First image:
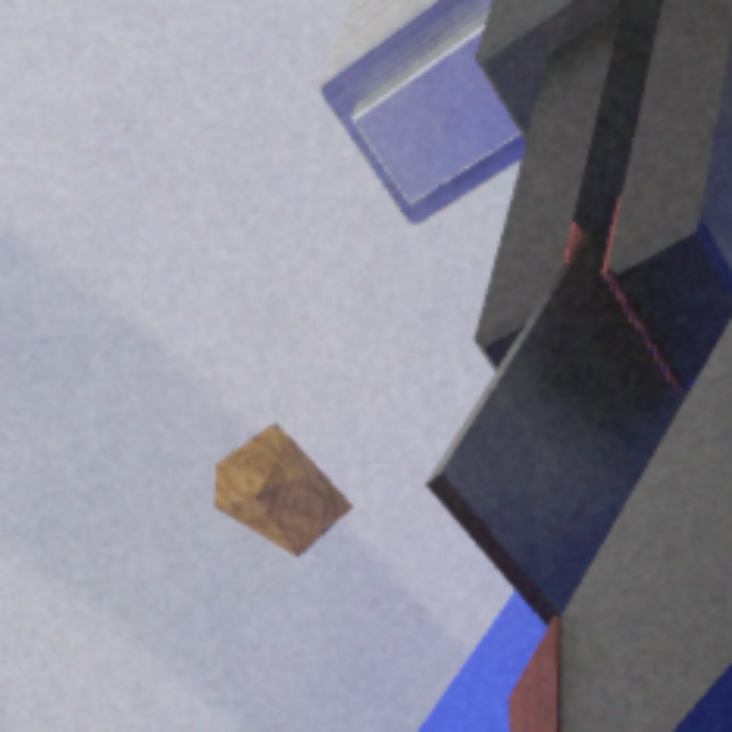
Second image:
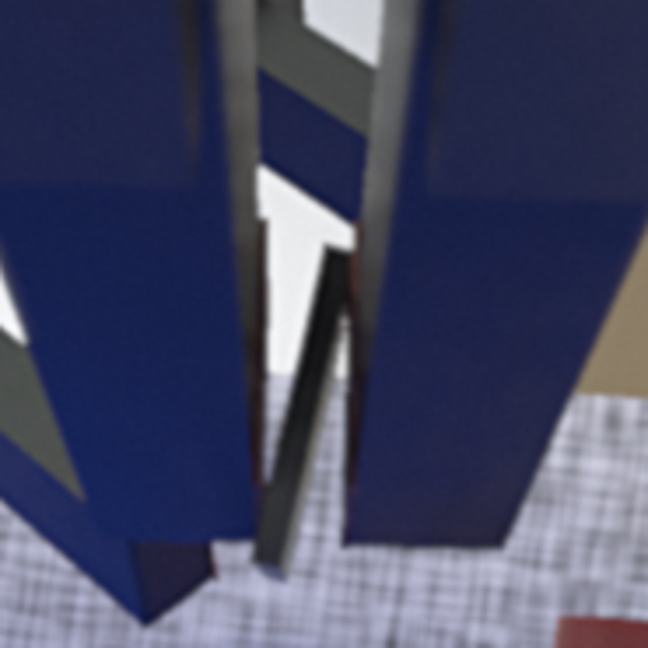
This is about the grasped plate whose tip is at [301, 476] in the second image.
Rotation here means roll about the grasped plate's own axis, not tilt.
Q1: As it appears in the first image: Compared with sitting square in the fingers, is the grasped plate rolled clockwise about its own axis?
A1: no
